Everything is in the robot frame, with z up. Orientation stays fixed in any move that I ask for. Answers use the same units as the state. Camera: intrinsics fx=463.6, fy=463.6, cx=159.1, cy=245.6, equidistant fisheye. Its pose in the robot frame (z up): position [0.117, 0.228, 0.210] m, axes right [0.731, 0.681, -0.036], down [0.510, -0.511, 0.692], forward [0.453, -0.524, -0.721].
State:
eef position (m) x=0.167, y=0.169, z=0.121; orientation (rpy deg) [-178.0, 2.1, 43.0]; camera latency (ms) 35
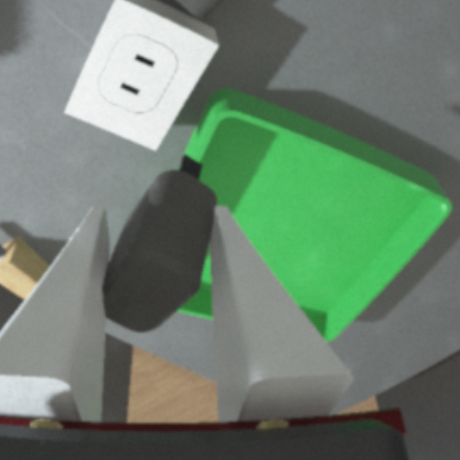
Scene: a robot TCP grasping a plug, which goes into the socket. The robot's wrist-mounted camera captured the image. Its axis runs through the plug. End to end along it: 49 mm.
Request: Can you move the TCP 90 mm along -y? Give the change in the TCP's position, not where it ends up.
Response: x=0.000, y=-0.090, z=0.000
